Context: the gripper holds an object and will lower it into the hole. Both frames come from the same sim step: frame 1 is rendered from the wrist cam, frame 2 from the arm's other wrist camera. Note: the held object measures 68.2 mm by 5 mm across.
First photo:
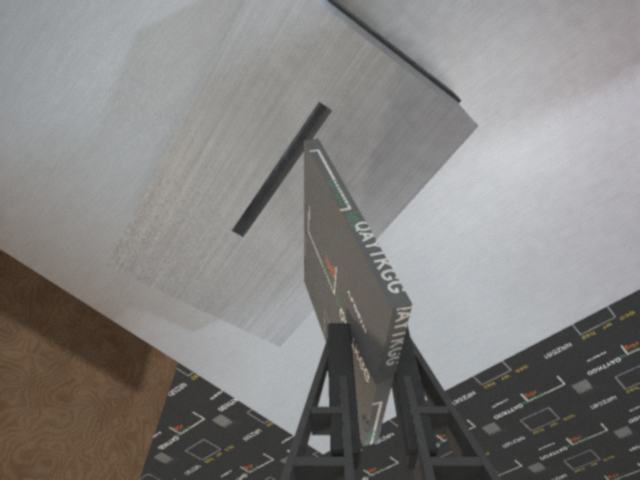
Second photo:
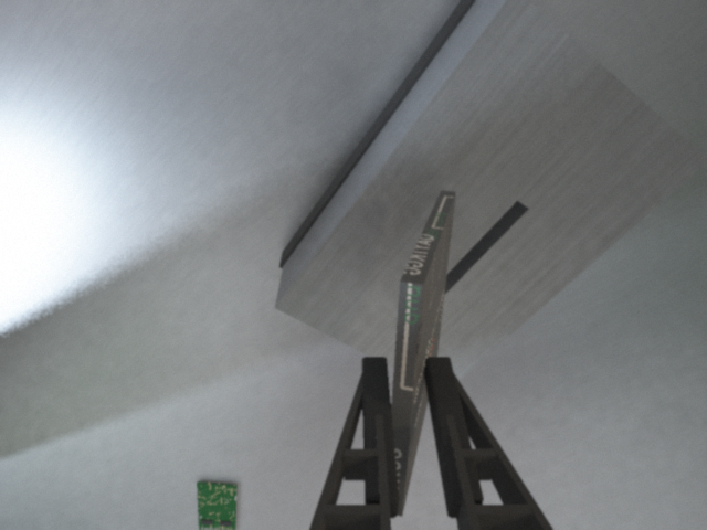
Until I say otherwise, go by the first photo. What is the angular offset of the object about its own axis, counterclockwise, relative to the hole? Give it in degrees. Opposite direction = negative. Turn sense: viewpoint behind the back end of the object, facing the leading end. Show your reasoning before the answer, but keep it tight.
Across its leading end, its midline runs from (303, 219) to (316, 217)
Matched to the hole, that would run from (304, 216) to (315, 220)
So it's rolled about 34° counterclockwise
=> 34
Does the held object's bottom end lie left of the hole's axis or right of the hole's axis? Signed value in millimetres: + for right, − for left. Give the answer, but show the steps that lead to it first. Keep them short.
Leading end at (310, 218), hole at (277, 175)
Gap along the axis ≈ 21.2 mm
Pushed straight in, it lands at (310, 192)
Its miss has a component of 34.4 px right
Scale that way ≈ 2.4 px/mm
Offset = 34.4 / 2.4 = 14.3 mm
=> 14.3
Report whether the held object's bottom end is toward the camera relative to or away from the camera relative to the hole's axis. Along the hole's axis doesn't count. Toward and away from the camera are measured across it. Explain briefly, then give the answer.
The first photo: leading end at (310, 218), hole at (277, 175)
The second photo: leading end at (439, 281), hole at (462, 267)
Let g be the gap along the axis, d the offset away from the first photo's camera, and s the offset to the right in the first photo
s ≈ 14.3 mm
In the first photo it looks 13.8 mm out along the axis: 0.43 g + 0.9 d - 0.08 s = 13.8
In the second photo it looks 2.2 mm out along the axis: 0.58 g - 0.71 d - 0.39 s = 2.2
Solving: g = 21.3 mm, d = 6.4 mm
=> away
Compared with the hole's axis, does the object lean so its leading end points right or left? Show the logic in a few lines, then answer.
Leading end at (310, 218)
50 mm back along its center line: (353, 319)
If it were straight, that would be at (307, 305)
The difference has a component of 48.9 px right
At about 3.34 px/mm, that's 48.9 / 3.34 = 14.6 mm
Its back end leans asin(14.6 / 50) = 17° that way, so its leading end points left
=> left
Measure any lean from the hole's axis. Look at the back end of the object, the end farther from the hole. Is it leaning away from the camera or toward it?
Away
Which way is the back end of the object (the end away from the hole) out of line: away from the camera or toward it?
Away from the camera
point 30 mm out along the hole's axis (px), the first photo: (271, 211)
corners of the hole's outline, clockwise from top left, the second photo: (517, 200), (529, 208), (415, 324), (404, 318)
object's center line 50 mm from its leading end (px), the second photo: (417, 356)
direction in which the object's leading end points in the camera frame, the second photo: [0.28, -0.39, 0.88]
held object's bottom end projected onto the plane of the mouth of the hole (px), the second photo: (431, 251)
